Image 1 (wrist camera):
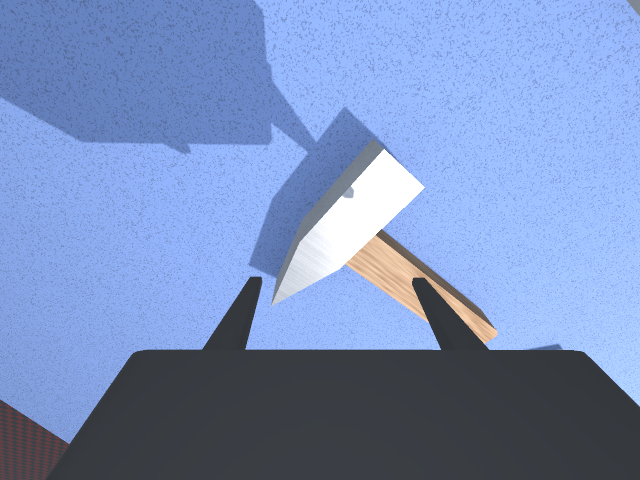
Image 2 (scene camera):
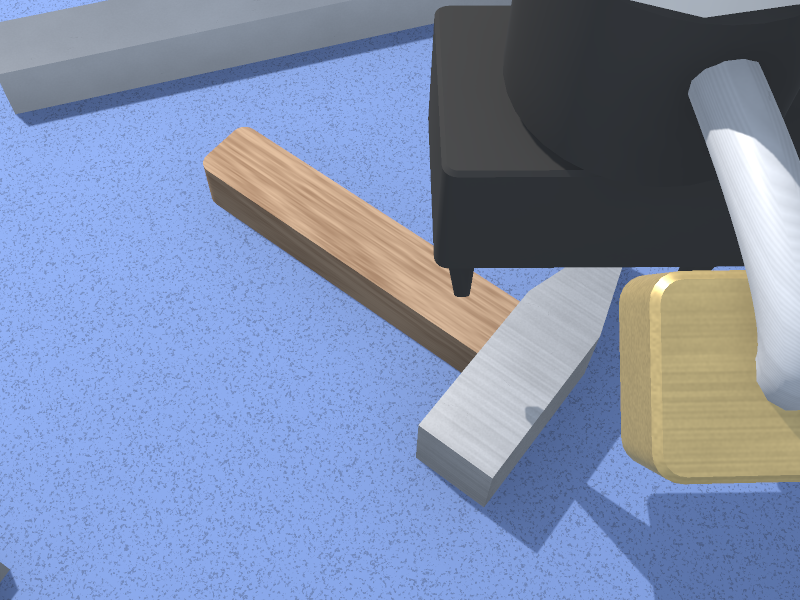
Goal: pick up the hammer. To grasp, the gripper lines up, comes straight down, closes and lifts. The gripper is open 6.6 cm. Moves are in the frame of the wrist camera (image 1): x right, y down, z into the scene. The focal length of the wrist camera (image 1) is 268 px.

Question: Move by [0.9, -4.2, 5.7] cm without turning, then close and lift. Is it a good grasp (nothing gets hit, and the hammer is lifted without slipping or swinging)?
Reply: No

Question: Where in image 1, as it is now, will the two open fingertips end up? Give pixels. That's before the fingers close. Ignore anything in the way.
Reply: [295, 201] and [396, 202]

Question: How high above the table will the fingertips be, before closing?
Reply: 0.7 cm

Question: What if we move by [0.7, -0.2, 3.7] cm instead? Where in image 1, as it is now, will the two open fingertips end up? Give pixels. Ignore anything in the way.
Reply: [289, 267] and [402, 268]

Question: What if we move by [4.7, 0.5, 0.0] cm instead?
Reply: [370, 291] and [519, 292]

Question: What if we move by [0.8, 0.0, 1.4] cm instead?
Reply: [285, 276] and [419, 276]
